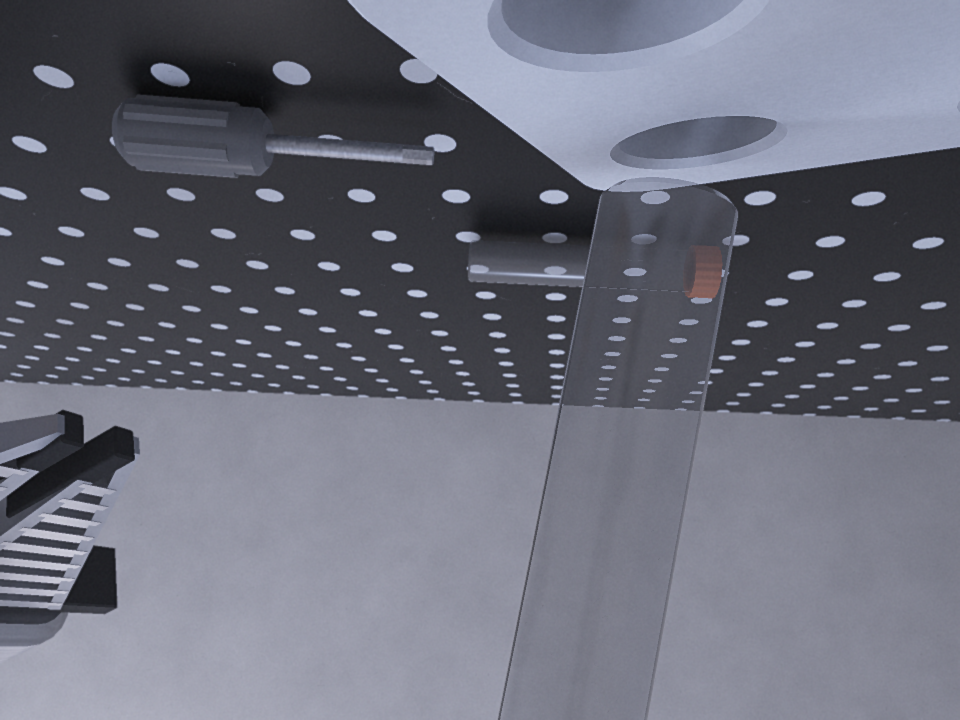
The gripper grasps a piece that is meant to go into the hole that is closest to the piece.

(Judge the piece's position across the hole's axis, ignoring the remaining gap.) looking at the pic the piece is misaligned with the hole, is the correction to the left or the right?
to the right
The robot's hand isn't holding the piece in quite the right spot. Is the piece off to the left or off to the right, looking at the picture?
It's off to the left.
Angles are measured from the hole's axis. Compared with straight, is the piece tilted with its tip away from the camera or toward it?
It's tilted with its tip away from the camera.
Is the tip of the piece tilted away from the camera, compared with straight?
Yes
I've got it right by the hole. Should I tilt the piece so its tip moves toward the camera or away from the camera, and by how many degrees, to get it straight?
Tip toward the camera, 8.9°
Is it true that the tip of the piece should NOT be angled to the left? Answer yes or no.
no
